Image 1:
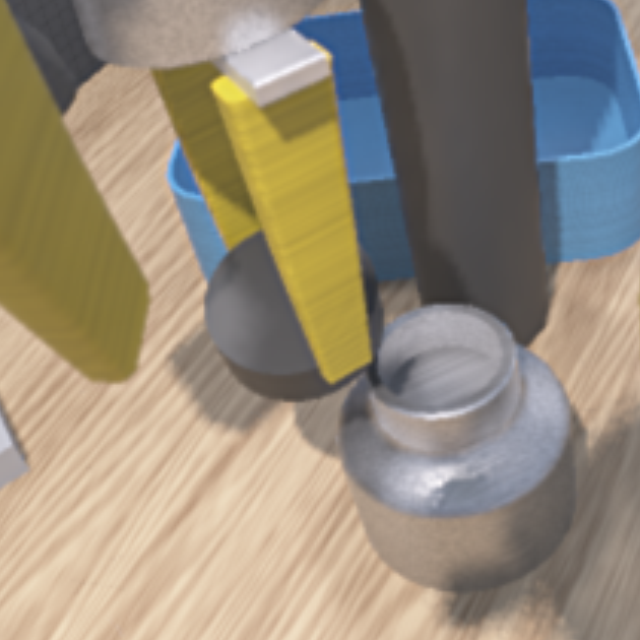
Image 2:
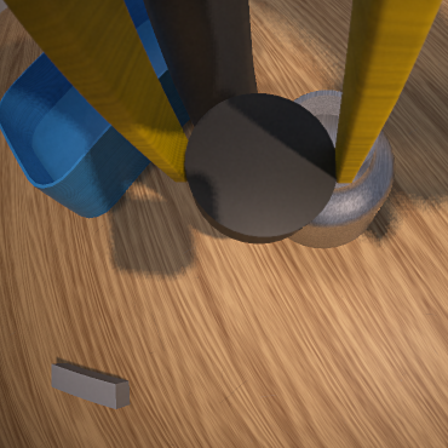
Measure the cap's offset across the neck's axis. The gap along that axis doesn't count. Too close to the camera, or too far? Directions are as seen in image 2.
Too close.
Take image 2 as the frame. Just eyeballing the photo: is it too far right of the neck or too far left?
It's too far left.
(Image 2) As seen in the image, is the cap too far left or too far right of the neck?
Too far left
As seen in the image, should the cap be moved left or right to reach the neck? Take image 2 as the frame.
Right
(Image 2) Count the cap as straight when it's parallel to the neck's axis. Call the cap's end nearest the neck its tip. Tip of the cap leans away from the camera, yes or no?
Yes
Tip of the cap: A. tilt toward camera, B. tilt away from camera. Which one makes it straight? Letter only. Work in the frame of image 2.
A
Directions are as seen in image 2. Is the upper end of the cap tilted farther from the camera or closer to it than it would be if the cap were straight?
closer
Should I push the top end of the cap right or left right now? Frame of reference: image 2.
Left
